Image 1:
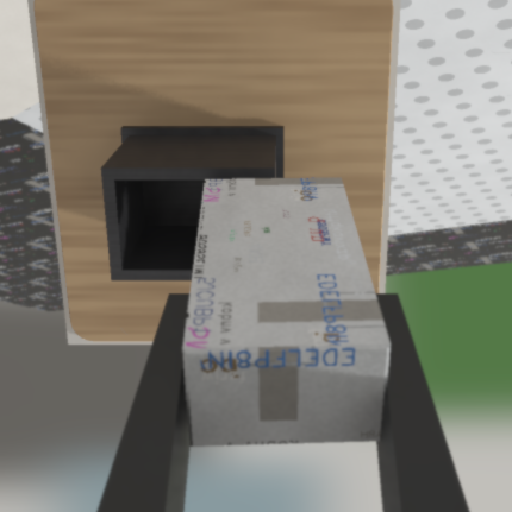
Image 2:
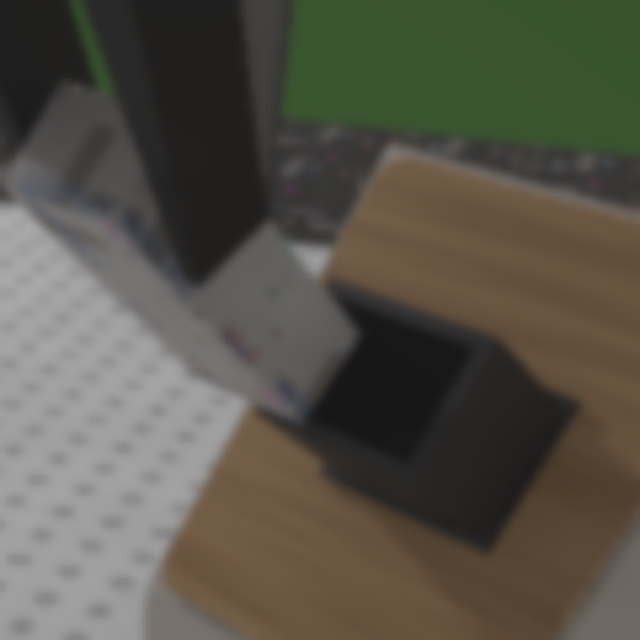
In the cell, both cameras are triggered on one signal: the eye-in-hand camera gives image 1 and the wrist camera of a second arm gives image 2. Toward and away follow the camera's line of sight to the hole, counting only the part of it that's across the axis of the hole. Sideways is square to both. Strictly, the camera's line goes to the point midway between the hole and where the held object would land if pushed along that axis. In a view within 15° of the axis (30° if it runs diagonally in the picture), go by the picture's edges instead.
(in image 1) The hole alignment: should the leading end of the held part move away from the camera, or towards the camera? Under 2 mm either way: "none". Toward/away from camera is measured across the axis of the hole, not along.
Away
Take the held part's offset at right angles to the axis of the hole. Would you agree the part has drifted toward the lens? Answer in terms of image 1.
Yes
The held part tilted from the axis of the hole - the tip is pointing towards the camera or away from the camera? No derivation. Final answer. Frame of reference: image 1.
Towards
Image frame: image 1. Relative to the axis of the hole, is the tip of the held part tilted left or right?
Left
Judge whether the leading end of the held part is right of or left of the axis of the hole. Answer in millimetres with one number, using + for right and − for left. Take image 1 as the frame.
17
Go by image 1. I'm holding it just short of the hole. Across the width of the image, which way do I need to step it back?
To the left.
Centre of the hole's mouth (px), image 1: (190, 226)
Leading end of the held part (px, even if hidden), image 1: (273, 215)
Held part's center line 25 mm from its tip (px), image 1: (277, 273)
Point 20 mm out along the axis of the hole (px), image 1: (178, 260)
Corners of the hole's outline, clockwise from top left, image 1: (114, 180), (262, 180), (263, 270), (122, 270)
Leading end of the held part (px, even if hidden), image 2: (274, 357)
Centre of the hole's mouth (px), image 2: (368, 376)
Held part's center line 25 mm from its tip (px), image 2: (206, 281)
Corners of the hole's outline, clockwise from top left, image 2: (332, 293), (476, 347), (407, 464), (271, 403)
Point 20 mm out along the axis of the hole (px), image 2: (315, 330)
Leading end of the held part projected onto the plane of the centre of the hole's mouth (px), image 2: (281, 363)
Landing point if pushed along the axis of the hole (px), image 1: (273, 211)
